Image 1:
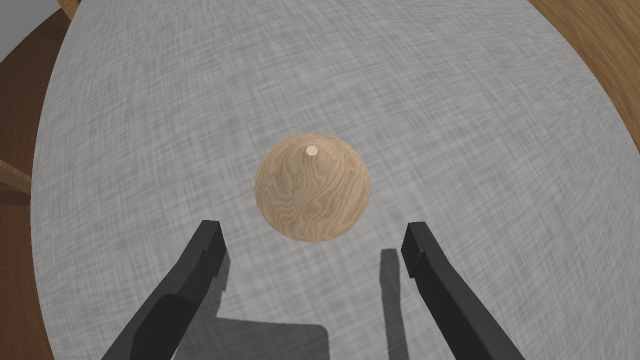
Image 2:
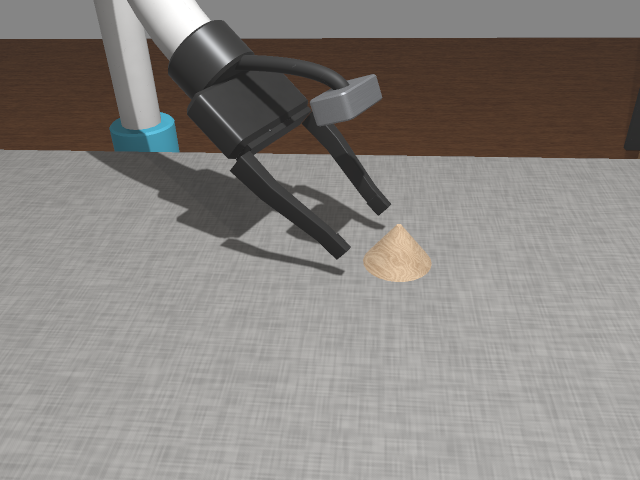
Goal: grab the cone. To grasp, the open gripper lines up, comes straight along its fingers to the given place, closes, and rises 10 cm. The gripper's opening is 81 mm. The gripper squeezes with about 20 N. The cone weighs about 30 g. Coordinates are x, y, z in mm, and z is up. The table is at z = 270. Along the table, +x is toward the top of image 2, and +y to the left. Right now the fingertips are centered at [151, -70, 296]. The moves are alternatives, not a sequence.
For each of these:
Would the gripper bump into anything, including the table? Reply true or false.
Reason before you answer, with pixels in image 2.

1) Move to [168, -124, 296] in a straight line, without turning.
Path of the gripper's tip: [365, 230] to [419, 220]
Height above the table: 26 mm to 26 mm
After 40 mm, a finger hits the cone at [380, 247].
Answer: true

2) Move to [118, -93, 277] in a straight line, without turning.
Path of the gripper's tip: [365, 230] to [392, 266]
Height above the table: 26 mm to 7 mm
After 34 mm, a finger hits the cone at [397, 240].
Answer: true

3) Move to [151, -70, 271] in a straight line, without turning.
Path of the gripper's tip: [365, 230] to [365, 251]
Height above the table: 26 mm to 1 mm
After 20 mm, a finger hits the table at [339, 274].
Answer: true
